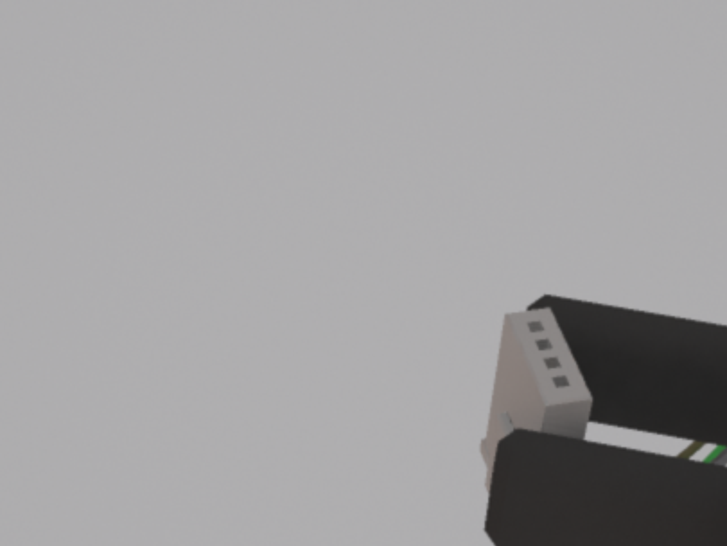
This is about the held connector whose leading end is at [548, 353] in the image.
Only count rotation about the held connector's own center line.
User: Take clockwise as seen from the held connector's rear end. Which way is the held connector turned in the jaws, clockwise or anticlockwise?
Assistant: Clockwise
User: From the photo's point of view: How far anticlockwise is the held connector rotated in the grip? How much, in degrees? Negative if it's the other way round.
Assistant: 26.1
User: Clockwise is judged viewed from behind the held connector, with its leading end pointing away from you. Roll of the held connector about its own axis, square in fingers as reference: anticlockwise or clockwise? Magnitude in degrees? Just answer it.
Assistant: 26.1° clockwise
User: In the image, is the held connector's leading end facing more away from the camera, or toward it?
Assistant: Toward
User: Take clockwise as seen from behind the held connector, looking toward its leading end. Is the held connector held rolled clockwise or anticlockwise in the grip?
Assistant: Clockwise
